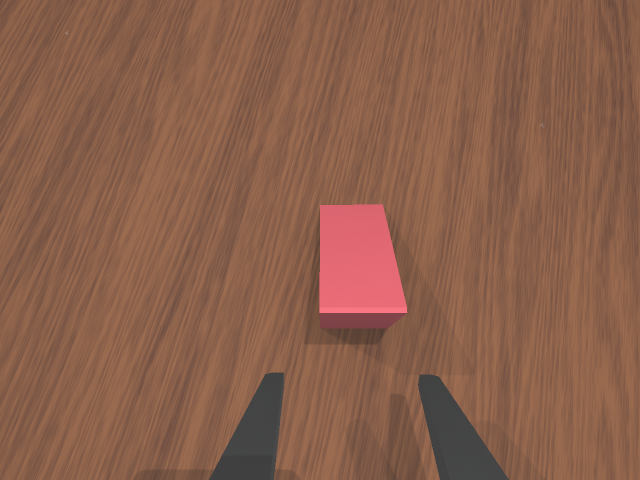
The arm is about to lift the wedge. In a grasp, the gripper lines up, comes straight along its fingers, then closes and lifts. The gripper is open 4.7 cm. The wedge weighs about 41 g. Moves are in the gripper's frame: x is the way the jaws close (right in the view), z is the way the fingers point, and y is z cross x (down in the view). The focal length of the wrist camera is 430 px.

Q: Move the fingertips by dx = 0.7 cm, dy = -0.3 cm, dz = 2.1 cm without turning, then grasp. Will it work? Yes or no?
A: No

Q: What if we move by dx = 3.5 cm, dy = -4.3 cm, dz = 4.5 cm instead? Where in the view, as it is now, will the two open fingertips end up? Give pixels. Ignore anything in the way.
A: (377, 213) and (497, 214)

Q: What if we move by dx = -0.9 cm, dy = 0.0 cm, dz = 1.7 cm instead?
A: (263, 344) and (385, 345)
